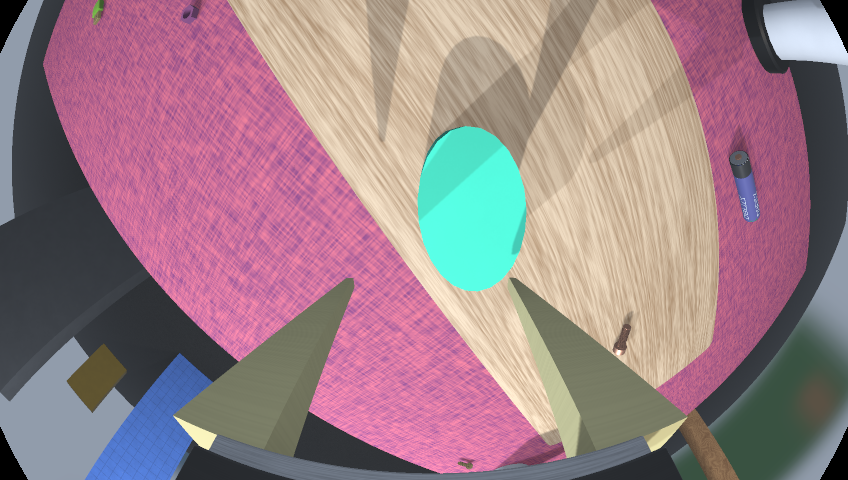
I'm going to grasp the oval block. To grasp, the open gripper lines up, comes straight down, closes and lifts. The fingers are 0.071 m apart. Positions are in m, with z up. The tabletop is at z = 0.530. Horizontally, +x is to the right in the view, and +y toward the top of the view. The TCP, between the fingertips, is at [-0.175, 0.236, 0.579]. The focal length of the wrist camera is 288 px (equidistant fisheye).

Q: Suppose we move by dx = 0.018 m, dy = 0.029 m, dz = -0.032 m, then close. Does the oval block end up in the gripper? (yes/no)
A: yes
